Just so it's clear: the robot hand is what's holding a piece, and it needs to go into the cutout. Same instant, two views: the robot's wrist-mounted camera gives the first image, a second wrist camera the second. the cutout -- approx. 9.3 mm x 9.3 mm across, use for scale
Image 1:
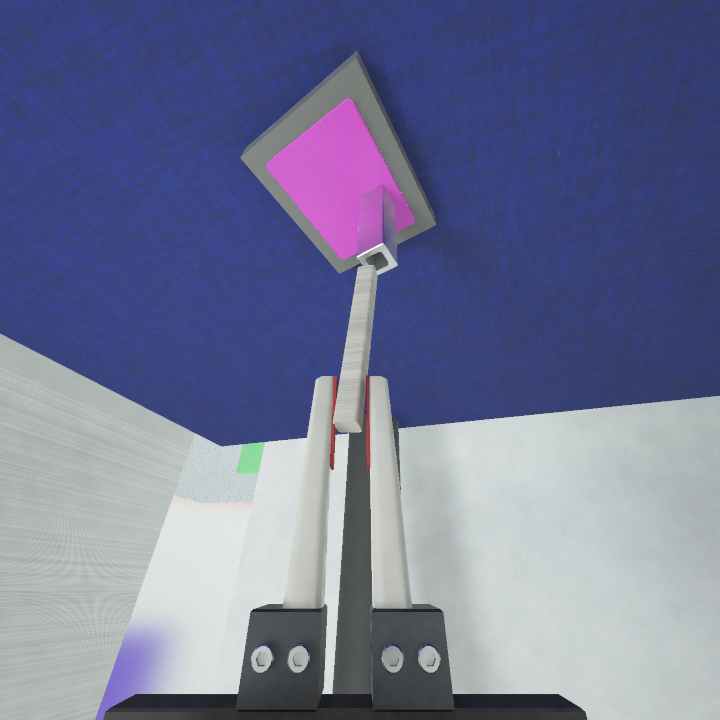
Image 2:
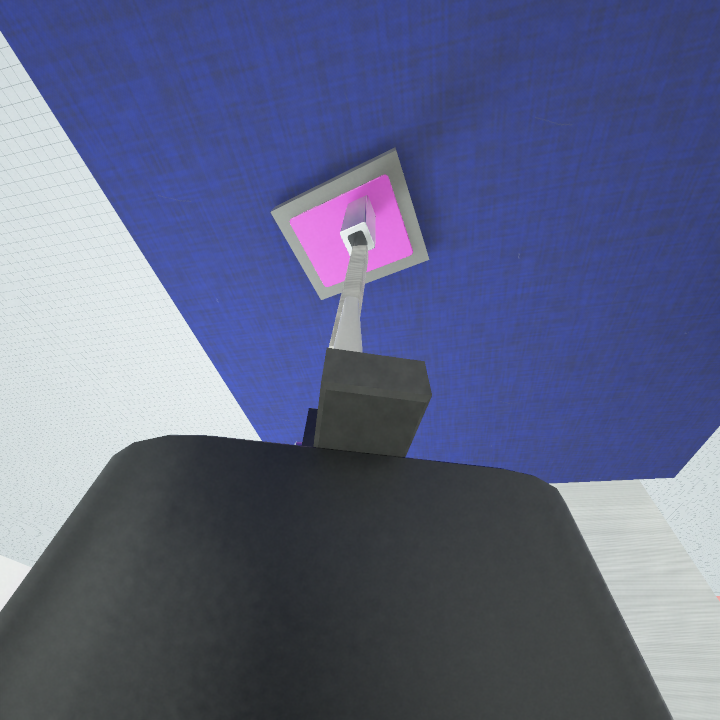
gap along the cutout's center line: 5.4 mm
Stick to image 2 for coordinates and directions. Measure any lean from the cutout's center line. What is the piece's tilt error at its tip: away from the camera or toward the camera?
The tip is off by 3° toward the camera.
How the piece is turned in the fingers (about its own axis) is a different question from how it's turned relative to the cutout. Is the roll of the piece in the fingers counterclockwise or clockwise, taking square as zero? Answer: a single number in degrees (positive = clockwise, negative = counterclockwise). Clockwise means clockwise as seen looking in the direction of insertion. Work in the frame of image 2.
-14
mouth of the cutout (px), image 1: [377, 261]
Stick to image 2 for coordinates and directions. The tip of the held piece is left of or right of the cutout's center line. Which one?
right
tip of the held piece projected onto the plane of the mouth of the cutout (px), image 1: [367, 265]
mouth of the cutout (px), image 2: [357, 240]
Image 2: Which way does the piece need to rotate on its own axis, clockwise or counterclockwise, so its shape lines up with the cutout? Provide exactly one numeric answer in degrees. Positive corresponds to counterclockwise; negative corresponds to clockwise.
19
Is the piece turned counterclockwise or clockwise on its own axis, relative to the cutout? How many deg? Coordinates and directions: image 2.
19° clockwise
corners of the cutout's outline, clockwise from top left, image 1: [364, 259], [380, 250], [390, 264], [374, 272]
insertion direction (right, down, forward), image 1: [0.04, -0.82, 0.57]
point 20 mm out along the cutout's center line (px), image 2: [355, 255]
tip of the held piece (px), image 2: [360, 253]
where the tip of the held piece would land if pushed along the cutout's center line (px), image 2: [360, 249]
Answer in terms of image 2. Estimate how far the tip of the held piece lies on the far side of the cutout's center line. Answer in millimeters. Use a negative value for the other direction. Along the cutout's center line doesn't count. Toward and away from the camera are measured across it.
4.7
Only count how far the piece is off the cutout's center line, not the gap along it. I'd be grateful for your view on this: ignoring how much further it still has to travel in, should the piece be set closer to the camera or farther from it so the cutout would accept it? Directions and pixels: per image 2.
closer
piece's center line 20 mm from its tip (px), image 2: [357, 271]
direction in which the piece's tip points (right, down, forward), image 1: [0.10, -0.80, 0.60]
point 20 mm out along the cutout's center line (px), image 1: [377, 289]
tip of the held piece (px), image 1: [367, 272]
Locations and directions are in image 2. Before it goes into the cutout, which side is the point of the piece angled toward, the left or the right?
It's angled toward the right.
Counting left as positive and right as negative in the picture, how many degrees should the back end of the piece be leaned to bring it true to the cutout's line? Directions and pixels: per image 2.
-2°
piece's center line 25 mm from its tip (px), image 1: [363, 308]
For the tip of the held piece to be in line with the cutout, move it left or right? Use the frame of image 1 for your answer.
right
